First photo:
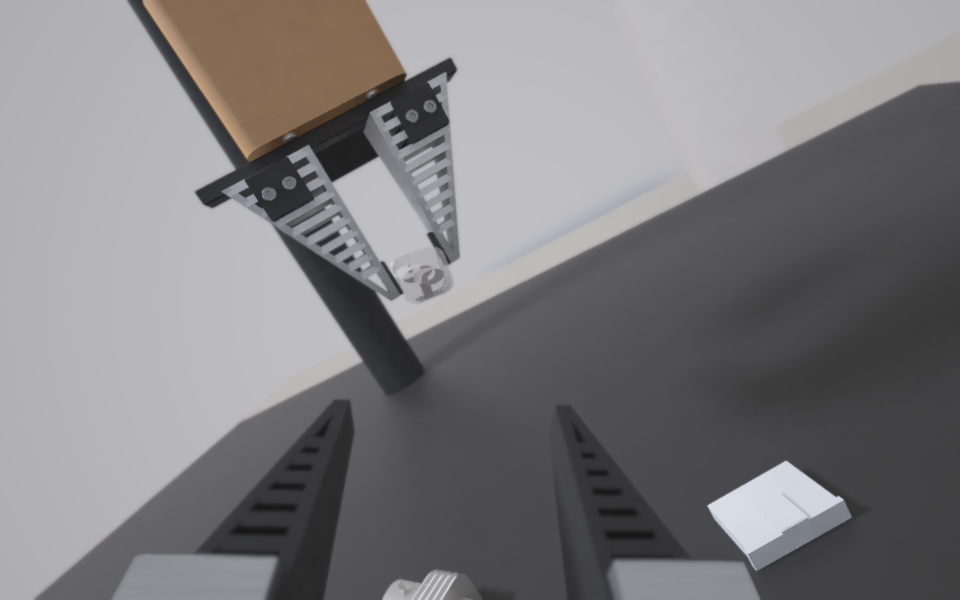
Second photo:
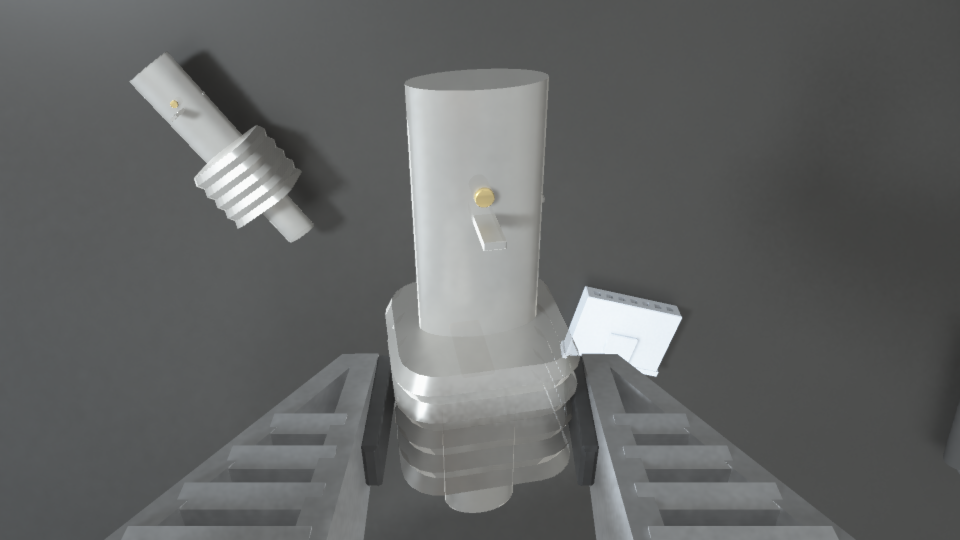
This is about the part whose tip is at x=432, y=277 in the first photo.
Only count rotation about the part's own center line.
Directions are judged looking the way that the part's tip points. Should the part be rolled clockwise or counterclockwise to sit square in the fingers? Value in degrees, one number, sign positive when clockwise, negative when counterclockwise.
11
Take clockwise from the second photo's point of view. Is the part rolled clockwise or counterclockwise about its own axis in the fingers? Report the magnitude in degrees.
Counterclockwise, 11 degrees
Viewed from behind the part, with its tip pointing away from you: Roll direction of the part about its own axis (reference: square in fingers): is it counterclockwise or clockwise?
Counterclockwise
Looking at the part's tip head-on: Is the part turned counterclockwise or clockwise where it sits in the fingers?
Clockwise
